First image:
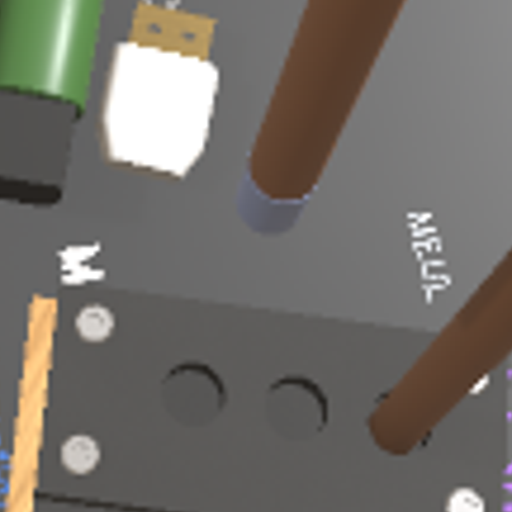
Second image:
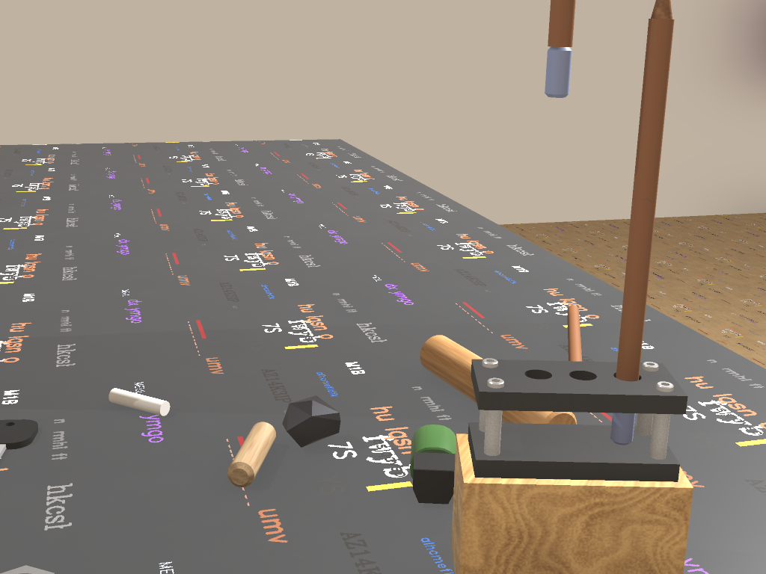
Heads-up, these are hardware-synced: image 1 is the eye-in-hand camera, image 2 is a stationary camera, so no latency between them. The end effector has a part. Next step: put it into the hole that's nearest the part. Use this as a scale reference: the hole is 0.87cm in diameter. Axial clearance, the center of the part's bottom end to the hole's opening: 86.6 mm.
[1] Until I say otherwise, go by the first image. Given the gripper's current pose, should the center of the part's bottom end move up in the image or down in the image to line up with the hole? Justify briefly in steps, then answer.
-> Lower end at [268, 203], hole at [193, 394]
Gap along the axis ≈ 86.6 mm
Pushed straight in, it lands at [199, 365]
Its miss has a component of 28.8 px up in the image
Scale that way ≈ 7.45 px/mm
Offset = 28.8 / 7.45 = 3.9 mm
Answer: Down
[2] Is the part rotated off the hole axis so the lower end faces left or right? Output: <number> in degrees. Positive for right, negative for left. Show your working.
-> Lower end at [268, 203]
50 mm back along its center line: [332, 53]
If it were straight, that would be at [332, 53]
The difference has a component of 0.0 px left
At about 11.64 px/mm, that's 0.0 / 11.64 = 0.0 mm
Its rear end leans asin(0.0 / 50) = 0° that way
Answer: 0
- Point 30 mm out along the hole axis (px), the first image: [212, 350]
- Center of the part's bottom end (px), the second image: [556, 97]
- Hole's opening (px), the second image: [538, 374]
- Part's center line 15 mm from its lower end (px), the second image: [560, 45]
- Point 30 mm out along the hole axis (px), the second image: [544, 283]
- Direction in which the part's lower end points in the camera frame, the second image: [-0.02, 0.96, 0.28]
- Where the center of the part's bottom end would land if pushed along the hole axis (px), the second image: [537, 370]
